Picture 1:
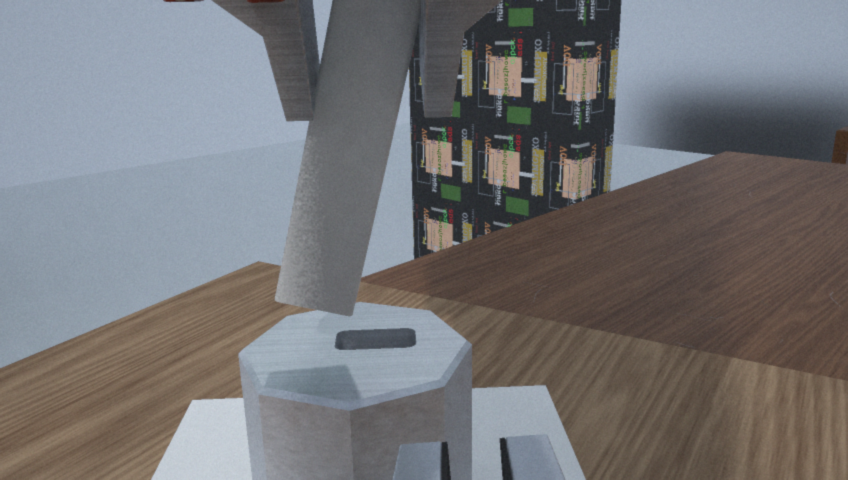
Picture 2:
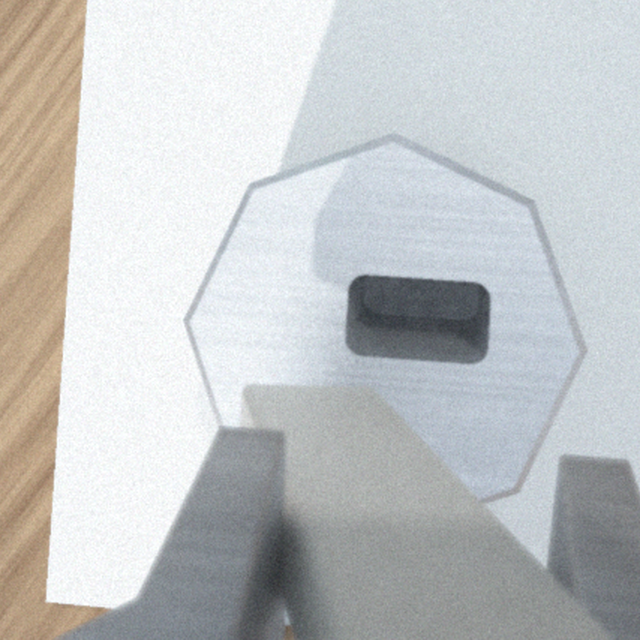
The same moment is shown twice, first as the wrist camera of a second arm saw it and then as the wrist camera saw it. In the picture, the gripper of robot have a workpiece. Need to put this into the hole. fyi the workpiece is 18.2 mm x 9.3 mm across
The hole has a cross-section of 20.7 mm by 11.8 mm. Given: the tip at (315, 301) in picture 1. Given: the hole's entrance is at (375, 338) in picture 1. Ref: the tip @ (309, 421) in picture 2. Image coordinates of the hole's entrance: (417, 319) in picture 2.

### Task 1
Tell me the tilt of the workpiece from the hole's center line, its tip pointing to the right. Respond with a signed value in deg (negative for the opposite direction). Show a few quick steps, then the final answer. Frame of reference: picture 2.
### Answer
Tip at (309, 421)
50 mm back along its center line: (390, 558)
If it were straight, that would be at (241, 562)
The difference has a component of 146.5 px to the right
At about 11.52 px/mm, that's 146.5 / 11.52 = 12.7 mm
Its tail end leans asin(12.7 / 50) = 15° that way, so its tip points to the left
Answer: -15
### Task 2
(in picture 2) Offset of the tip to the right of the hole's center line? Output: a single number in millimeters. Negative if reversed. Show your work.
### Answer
Tip at (309, 421), hole at (417, 319)
Gap along the axis ≈ 15.7 mm
Pushed straight in, it lands at (321, 395)
Its miss has a component of 96.2 px to the left
Scale that way ≈ 6.89 px/mm
Offset = 96.2 / 6.89 = 14.0 mm
Answer: -14.0
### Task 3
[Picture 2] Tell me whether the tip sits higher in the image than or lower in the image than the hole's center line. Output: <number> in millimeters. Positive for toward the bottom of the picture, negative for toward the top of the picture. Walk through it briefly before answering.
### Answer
Tip at (309, 421), hole at (417, 319)
Gap along the axis ≈ 15.7 mm
Pushed straight in, it lands at (321, 395)
Its miss has a component of 77.2 px toward the bottom of the picture
Scale that way ≈ 6.96 px/mm
Offset = 77.2 / 6.96 = 11.1 mm
Answer: 11.1
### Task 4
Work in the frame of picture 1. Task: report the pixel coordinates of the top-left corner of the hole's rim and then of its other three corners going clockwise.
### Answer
(337, 330), (415, 327), (416, 347), (333, 350)
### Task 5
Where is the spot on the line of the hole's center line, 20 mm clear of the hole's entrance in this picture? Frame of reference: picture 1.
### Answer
(372, 265)
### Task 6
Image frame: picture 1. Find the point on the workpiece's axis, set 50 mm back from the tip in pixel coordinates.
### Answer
(359, 90)
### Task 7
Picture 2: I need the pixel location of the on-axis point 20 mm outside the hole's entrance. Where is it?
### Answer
(414, 343)
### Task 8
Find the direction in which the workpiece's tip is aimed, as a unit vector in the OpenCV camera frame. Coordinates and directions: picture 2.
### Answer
[-0.17, 0.05, 0.98]
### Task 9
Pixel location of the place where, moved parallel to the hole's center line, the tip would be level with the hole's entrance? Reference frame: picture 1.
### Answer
(319, 362)
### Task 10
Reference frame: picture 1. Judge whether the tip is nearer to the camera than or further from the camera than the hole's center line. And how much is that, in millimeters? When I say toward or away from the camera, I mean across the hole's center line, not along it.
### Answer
Nearer, 10.8 mm
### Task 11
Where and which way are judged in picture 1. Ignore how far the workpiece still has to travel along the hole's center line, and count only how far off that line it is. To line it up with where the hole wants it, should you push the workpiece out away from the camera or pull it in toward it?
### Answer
Push out
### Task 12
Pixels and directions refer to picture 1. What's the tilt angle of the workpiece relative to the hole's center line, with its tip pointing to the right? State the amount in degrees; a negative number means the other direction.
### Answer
-15
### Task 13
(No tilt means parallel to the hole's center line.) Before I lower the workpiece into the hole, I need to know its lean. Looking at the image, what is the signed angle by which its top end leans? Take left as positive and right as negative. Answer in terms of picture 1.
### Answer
-15°
